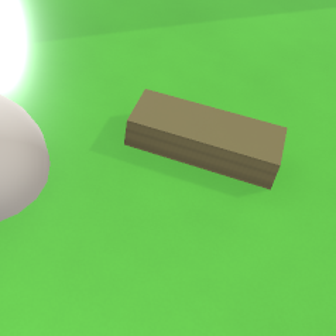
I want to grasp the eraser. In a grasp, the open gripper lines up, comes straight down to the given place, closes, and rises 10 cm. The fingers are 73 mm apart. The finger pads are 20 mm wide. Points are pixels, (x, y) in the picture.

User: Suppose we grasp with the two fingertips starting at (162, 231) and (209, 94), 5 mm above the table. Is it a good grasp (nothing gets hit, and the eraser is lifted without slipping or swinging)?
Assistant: Yes.
